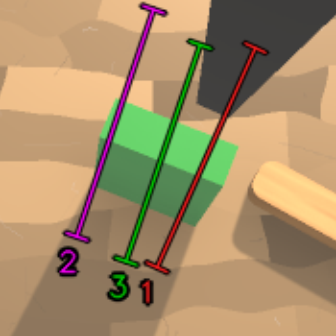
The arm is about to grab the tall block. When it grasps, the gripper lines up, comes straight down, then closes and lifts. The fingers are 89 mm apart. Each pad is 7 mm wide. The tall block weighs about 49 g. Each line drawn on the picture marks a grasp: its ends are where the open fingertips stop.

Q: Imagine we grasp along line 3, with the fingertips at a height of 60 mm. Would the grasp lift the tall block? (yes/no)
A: yes
